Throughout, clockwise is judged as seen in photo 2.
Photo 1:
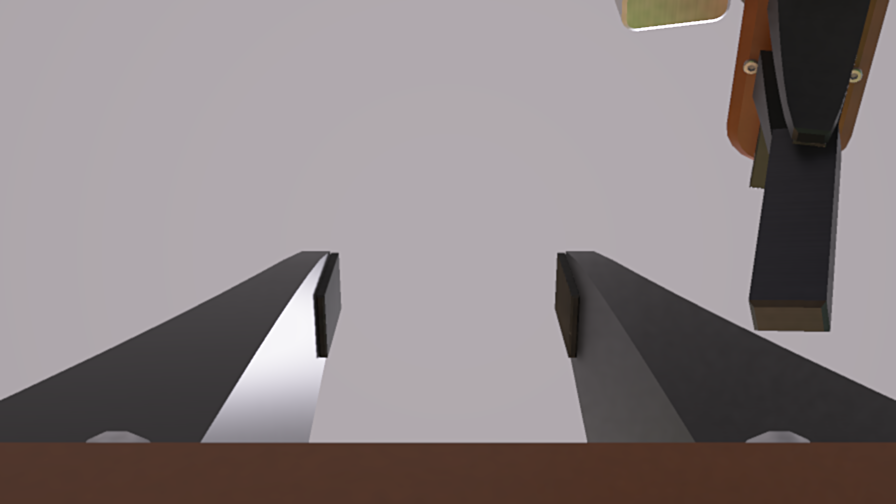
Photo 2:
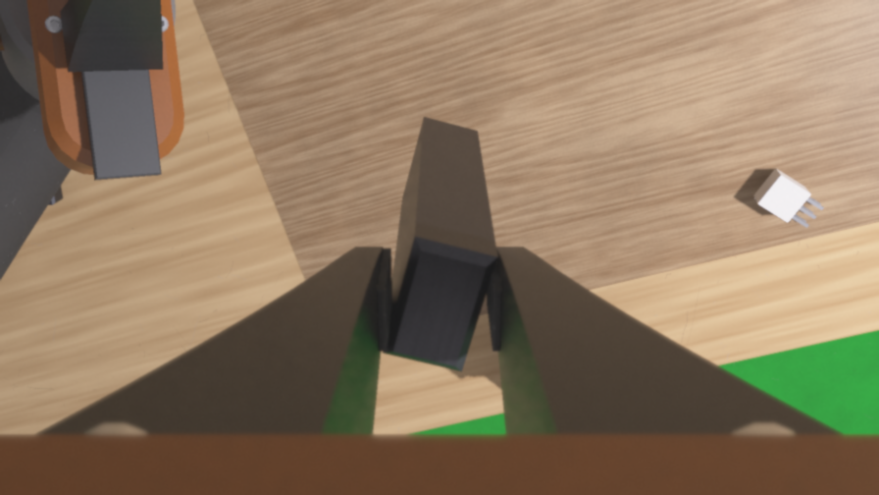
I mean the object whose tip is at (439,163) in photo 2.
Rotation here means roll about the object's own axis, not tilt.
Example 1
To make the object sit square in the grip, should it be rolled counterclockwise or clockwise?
counterclockwise
